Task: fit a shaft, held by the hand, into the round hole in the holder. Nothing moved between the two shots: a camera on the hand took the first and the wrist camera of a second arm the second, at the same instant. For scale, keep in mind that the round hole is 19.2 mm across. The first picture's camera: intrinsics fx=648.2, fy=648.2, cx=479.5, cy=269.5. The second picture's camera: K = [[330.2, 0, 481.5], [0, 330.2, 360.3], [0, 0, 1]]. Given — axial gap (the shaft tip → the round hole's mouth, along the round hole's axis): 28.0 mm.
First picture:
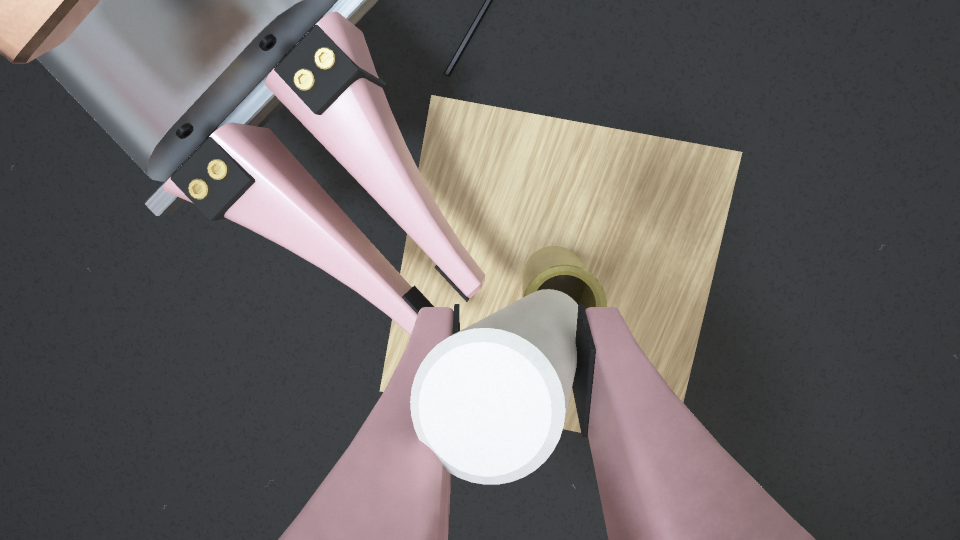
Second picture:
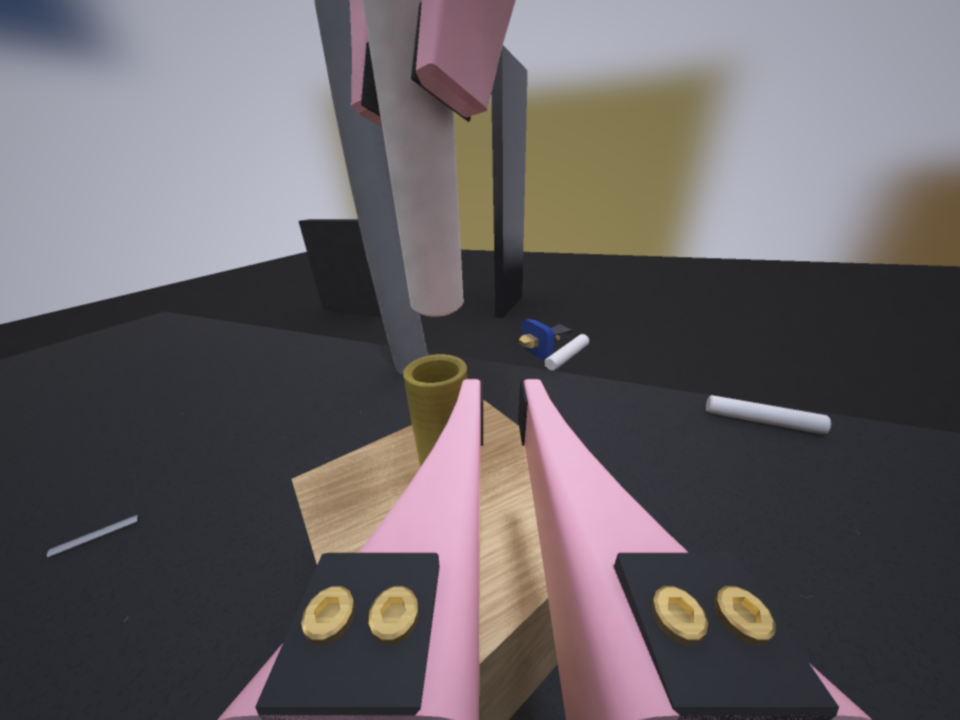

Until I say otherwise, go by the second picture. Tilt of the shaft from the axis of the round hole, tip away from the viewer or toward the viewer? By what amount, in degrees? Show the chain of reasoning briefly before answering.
If it were straight, the shaft would be seen about 71° from end-on
It's seen about 63° from end-on
Its rear end leans 71 - 63 = 8° toward the viewer, so its tip points away from the viewer
=> Away, 8°
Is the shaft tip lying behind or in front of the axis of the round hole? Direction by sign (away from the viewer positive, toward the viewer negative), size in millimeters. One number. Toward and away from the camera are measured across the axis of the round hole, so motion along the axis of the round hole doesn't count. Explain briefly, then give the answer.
Tip at (437, 305), round hole at (435, 368)
Gap along the axis ≈ 28.0 mm
Pushed straight in, it lands at (444, 373)
Its miss has a component of 5.7 px toward the viewer
Scale that way ≈ 1.23 px/mm
Offset = 5.7 / 1.23 = 4.6 mm
=> -4.6
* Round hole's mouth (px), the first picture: (564, 306)
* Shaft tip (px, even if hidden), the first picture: (548, 324)
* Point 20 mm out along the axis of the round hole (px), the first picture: (568, 319)
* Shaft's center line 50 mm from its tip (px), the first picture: (527, 351)
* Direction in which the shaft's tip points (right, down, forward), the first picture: [0.18, -0.02, 0.98]
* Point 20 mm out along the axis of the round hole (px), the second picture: (429, 322)
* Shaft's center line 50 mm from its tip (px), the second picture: (419, 136)
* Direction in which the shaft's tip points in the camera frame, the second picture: [0.01, 0.80, 0.60]
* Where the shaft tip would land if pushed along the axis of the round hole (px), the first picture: (545, 306)
